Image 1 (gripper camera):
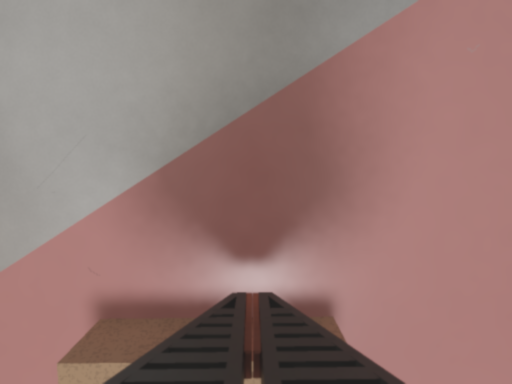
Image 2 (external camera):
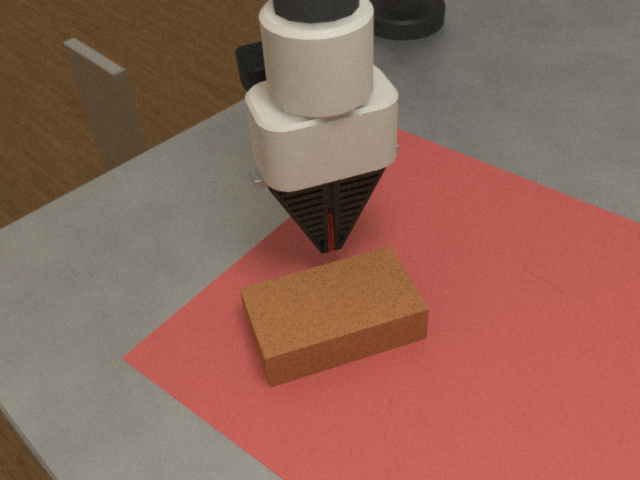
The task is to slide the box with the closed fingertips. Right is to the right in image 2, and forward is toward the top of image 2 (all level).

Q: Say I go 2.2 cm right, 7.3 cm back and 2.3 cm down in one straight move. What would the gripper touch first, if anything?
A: The box
